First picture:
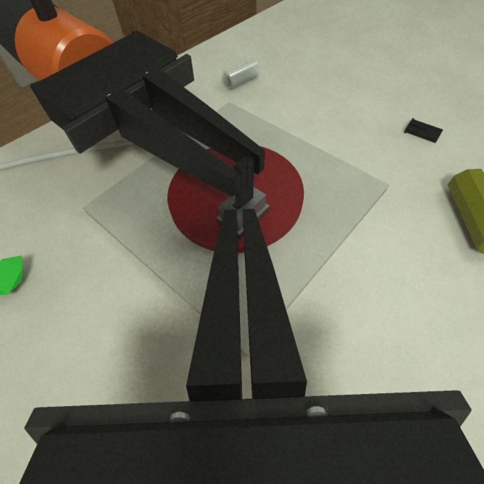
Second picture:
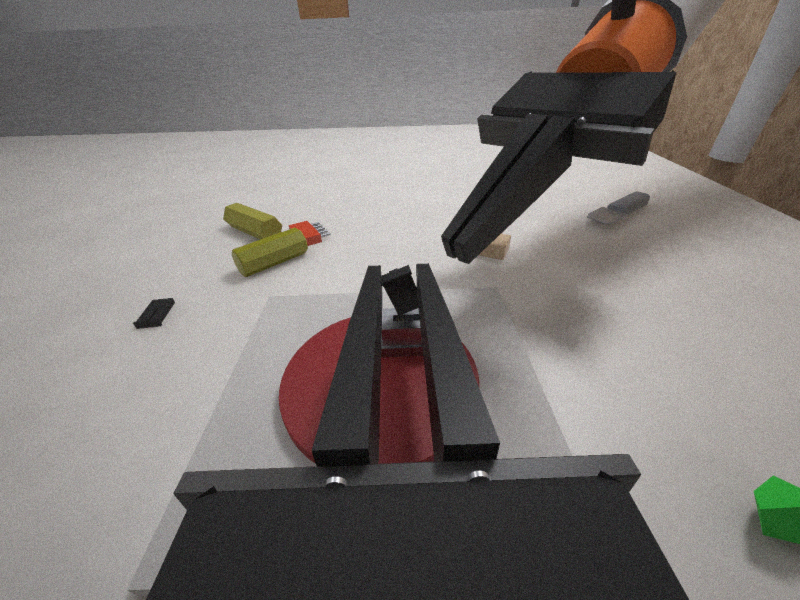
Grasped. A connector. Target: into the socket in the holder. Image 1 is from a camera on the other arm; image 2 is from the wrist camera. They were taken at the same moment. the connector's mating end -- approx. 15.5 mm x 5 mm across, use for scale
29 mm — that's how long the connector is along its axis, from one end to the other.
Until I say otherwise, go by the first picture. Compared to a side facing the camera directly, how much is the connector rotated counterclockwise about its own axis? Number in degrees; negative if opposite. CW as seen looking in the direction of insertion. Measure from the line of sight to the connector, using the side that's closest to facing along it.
-32
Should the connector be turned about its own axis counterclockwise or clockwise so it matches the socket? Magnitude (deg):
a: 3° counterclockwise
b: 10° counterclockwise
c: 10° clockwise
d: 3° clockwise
c
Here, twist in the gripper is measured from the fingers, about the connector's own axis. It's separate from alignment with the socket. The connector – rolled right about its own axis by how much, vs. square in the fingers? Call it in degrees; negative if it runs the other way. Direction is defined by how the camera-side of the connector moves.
12
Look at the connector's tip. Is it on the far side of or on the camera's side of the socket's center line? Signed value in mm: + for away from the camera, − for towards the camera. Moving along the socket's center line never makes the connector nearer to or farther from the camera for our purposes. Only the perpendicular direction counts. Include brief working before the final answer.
The first picture: tip at [244, 201], socket at [242, 200]
The second picture: tip at [410, 308], socket at [407, 317]
Let g be the gap along the axis, d the offset away from the first picture's camera, and s the offset to the right in the first picture
s ≈ 1.5 mm
In the first picture it looks -0.9 mm out along the axis: 0.64 g + 0.77 d = -0.9
In the second picture it looks 5.4 mm out along the axis: 0.77 g - 0.45 d + 0.45 s = 5.4
Solving: g = 3.7 mm, d = -4.2 mm
So: -4.2
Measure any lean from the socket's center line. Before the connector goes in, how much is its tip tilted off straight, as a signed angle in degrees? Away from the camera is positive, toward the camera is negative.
-20°
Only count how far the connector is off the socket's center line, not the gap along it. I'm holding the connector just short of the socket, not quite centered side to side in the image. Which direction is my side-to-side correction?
Leftward.
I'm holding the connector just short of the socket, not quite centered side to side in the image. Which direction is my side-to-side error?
Rightward.
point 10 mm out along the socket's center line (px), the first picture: [241, 191]
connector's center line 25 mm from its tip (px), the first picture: [244, 167]
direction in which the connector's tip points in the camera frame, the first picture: [0.01, 0.79, 0.61]
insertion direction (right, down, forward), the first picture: [0.04, 0.53, 0.85]
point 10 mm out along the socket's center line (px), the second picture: [406, 303]
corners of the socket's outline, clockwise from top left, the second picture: [392, 315], [421, 313], [421, 320], [393, 321]
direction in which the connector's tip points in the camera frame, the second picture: [0.30, 0.61, 0.73]
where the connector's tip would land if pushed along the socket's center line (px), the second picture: [410, 313]
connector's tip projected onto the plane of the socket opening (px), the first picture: [244, 205]
